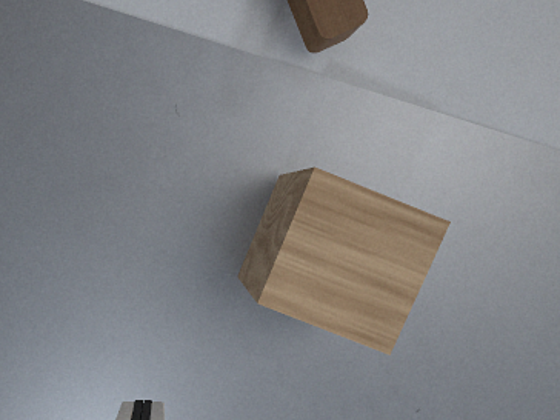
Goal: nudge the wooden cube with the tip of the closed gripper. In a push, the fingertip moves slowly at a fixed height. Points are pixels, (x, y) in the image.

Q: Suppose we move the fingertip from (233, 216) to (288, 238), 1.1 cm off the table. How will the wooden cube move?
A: It slides along with almost no turn.
